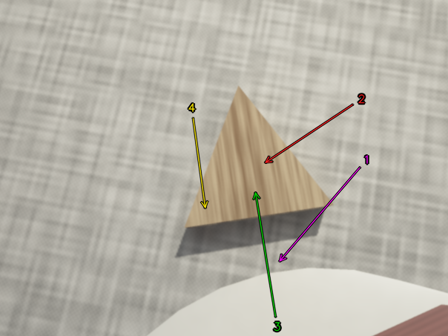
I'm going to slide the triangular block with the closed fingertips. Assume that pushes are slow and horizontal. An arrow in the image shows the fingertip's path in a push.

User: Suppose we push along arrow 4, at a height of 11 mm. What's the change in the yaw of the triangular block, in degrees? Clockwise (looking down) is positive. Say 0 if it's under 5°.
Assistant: -19
